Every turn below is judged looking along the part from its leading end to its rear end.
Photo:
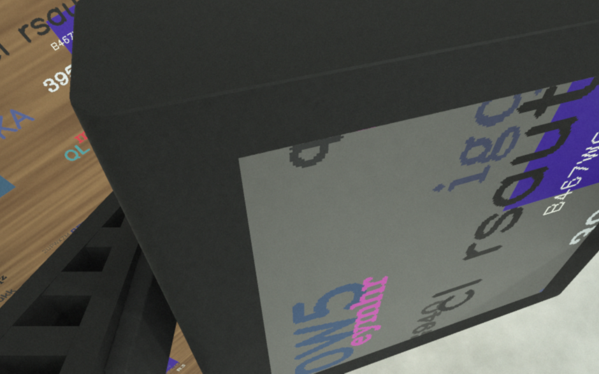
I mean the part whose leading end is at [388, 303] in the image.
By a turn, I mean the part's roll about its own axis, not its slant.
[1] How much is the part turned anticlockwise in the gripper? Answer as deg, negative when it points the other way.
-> -19
